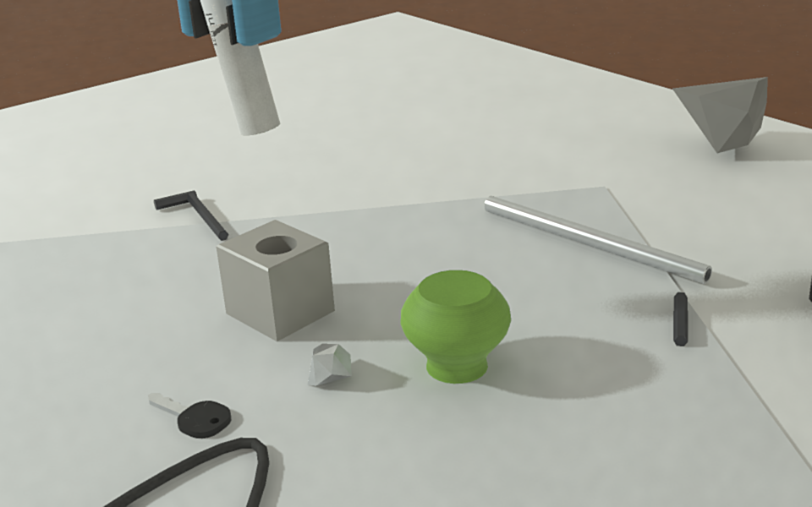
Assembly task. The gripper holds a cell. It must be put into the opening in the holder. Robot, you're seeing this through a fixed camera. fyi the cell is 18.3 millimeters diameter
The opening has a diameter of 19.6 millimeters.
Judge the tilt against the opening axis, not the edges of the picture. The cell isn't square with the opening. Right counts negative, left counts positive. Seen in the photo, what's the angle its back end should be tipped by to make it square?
-9°

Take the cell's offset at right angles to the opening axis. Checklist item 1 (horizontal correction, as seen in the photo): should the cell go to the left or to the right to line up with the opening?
Right

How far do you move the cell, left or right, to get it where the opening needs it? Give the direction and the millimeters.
0.9 mm right

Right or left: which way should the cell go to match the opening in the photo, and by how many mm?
Right, 0.9 mm

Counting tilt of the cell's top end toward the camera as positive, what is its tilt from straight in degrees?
-8°

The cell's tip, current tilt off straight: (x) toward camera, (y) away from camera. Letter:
x

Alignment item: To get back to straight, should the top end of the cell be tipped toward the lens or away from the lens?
The top end should be tipped 8° toward the lens.
